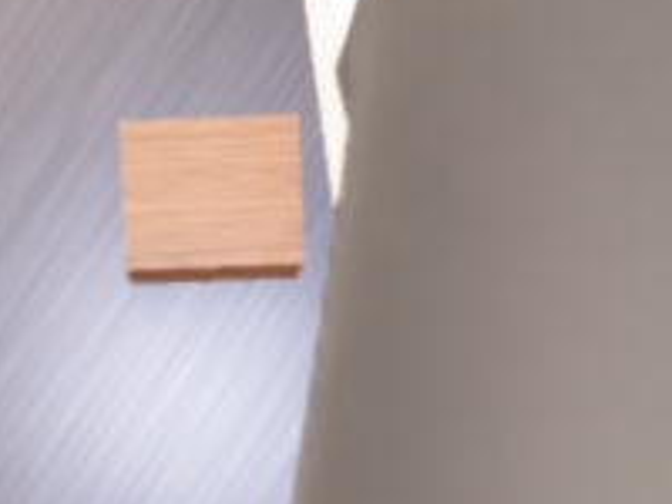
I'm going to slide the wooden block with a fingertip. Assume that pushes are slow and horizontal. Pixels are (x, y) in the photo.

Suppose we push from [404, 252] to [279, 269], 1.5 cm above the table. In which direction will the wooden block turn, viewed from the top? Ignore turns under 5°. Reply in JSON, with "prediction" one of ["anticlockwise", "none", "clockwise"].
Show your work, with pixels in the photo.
In the photo, it goes mostly left.
The center of mass is at [211, 202].
The push's line passes below the center of mass.
Pushing left, below the center of mass, turns it clockwise.
Answer: {"prediction": "clockwise"}
